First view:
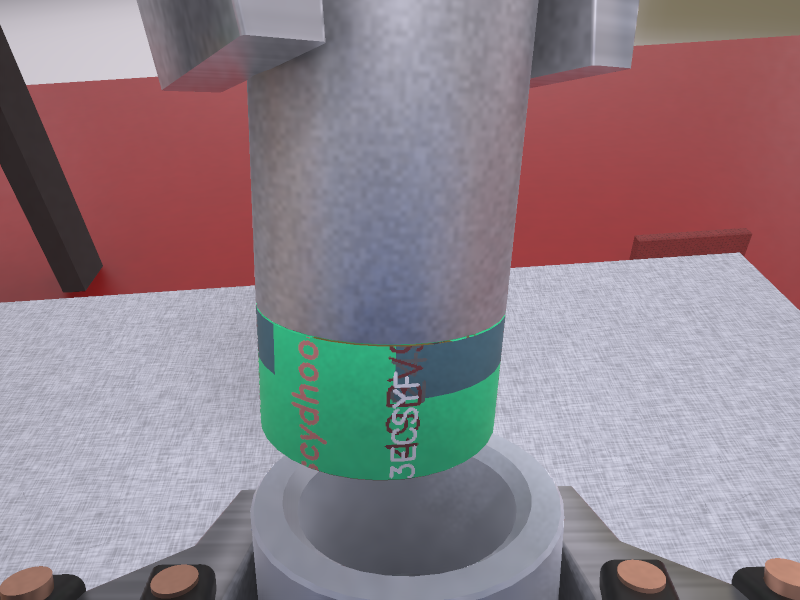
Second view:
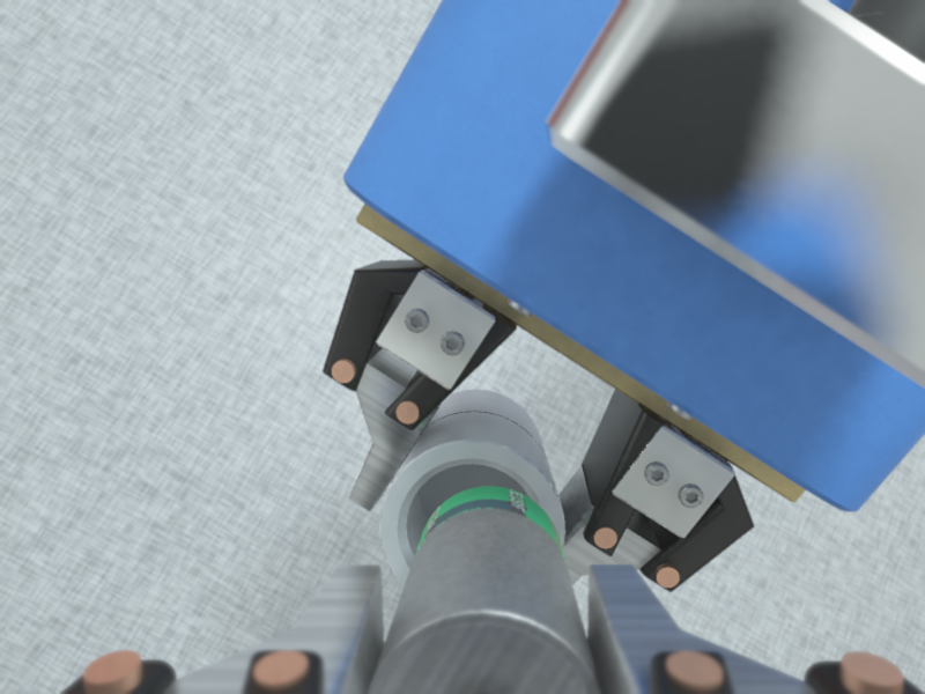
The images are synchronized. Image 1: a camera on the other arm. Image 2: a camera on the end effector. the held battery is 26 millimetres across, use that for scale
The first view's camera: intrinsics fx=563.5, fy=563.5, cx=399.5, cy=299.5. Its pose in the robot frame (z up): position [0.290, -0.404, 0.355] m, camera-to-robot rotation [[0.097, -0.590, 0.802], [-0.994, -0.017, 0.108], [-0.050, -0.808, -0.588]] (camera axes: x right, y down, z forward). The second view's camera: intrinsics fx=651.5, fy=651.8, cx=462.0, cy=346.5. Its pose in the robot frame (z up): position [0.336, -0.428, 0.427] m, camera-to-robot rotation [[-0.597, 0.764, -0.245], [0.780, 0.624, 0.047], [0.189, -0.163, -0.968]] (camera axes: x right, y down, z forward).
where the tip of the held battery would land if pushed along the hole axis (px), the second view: (490,531)
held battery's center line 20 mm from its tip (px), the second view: (488,605)
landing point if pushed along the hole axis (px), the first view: (380,496)
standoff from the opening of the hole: 10.8 mm

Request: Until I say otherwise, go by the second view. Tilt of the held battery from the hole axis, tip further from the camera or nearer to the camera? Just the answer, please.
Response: further

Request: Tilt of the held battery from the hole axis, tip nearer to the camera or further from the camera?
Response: further
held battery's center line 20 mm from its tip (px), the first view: (384,239)

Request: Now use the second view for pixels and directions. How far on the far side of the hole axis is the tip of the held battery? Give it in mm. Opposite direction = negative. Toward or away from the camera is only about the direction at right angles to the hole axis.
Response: 0.0
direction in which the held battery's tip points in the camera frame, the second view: [0.05, -0.05, 1.00]
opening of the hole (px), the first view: (406,486)
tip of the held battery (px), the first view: (378,412)
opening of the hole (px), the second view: (471,531)
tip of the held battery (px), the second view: (490,556)
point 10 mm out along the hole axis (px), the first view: (405,411)
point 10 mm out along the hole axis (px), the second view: (470,553)

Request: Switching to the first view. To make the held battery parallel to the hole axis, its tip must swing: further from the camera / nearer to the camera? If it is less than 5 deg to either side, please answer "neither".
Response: neither
